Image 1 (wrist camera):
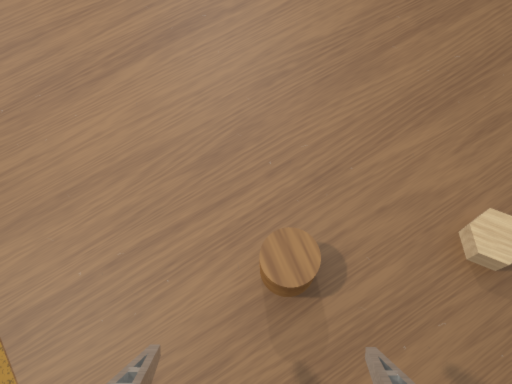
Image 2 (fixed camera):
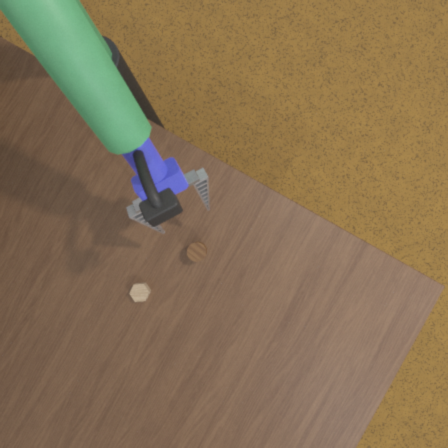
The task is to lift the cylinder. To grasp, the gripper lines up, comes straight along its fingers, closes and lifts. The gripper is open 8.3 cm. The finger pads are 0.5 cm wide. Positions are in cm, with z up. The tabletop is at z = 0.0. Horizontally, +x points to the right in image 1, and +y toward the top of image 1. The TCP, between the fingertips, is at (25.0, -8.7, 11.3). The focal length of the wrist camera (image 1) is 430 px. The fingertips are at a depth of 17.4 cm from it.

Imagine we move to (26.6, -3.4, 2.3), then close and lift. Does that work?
Yes
